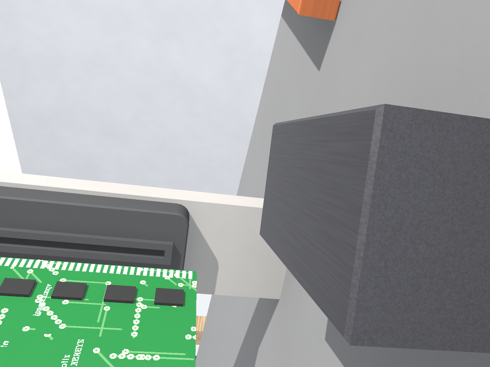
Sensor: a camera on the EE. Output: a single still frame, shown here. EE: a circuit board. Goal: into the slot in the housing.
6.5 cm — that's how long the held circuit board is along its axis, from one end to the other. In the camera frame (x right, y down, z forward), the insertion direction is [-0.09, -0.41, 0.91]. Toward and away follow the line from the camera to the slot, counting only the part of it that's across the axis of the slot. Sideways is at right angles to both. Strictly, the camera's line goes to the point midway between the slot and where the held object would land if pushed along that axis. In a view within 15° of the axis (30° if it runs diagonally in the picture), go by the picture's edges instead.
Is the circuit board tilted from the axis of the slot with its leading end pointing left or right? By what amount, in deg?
3° left

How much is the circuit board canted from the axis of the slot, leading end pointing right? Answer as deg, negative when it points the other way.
-3

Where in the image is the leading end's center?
(38, 261)

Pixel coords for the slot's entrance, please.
(25, 243)

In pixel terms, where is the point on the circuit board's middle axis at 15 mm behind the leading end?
(21, 296)

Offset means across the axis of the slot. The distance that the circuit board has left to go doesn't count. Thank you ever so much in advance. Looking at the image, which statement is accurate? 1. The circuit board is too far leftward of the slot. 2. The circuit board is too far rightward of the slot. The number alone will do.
2

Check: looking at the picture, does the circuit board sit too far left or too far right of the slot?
Too far right

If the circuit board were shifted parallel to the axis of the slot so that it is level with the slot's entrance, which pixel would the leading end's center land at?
(60, 223)

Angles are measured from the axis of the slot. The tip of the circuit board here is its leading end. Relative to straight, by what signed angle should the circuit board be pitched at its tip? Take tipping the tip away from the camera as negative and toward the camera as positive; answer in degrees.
-5°

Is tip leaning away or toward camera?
toward

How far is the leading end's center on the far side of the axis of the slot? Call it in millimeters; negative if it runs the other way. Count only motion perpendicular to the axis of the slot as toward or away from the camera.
-13.6
